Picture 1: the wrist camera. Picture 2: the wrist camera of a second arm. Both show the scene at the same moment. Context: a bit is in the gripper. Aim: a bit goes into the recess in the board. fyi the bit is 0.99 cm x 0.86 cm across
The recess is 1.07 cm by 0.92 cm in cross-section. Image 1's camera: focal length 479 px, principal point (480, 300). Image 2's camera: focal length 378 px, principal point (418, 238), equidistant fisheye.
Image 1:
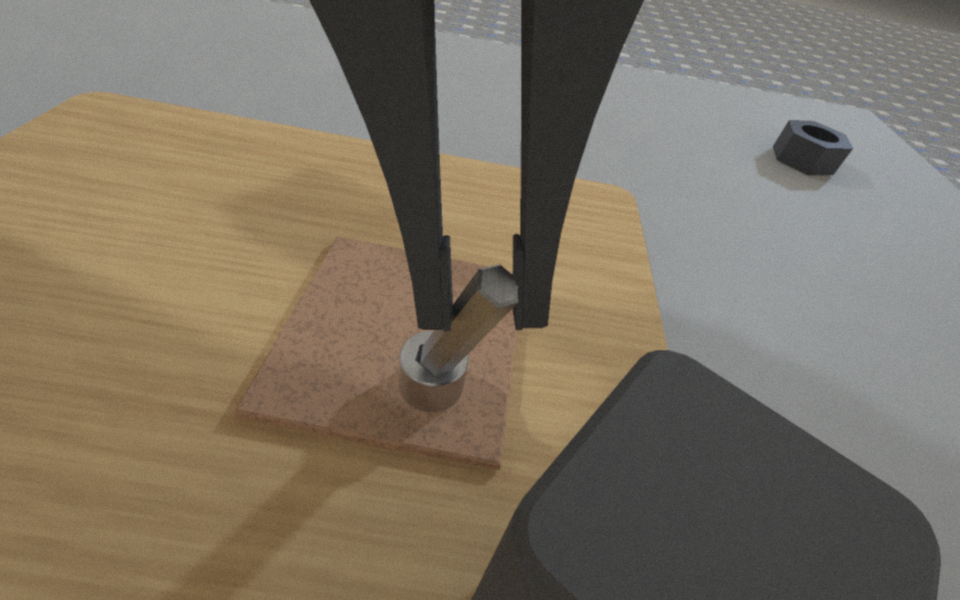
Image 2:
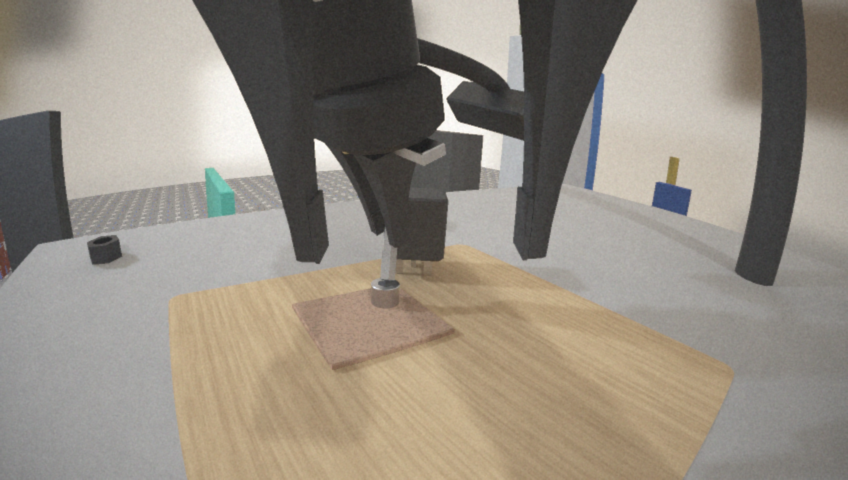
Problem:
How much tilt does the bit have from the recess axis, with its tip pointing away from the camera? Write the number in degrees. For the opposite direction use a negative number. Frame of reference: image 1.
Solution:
+14
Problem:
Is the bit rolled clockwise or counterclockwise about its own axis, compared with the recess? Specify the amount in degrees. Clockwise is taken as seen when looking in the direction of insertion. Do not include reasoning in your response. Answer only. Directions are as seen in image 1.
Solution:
Counterclockwise, 8°
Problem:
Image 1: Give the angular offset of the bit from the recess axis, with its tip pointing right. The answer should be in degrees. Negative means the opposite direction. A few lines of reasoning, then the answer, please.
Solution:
Tip at (437, 358)
30 mm back along its center line: (480, 307)
If it were straight, that would be at (447, 273)
The difference has a component of 35.7 px right
At about 4.77 px/mm, that's 35.7 / 4.77 = 7.5 mm
Its back end leans asin(7.5 / 30) = 14° that way, so its tip points left
=> -14
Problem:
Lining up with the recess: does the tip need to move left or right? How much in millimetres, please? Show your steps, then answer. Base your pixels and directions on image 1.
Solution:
Tip at (437, 358), recess at (434, 355)
Gap along the axis ≈ 1.6 mm
Pushed straight in, it lands at (436, 362)
Its miss has a component of 2.9 px right
Scale that way ≈ 3.84 px/mm
Offset = 2.9 / 3.84 = 0.8 mm
=> Left, 0.8 mm
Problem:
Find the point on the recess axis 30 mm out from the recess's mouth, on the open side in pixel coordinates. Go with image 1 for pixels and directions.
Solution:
(444, 272)
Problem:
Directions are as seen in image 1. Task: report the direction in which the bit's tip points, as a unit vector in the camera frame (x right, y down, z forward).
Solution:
[-0.37, 0.45, 0.81]
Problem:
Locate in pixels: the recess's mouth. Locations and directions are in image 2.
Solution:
(385, 283)
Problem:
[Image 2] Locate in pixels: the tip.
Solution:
(387, 280)
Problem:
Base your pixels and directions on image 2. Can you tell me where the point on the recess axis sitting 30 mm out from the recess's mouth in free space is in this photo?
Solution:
(386, 237)
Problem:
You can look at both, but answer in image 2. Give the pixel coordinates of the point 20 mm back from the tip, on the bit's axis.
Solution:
(389, 248)
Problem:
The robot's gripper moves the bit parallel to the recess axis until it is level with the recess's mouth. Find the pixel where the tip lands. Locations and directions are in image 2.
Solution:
(387, 282)
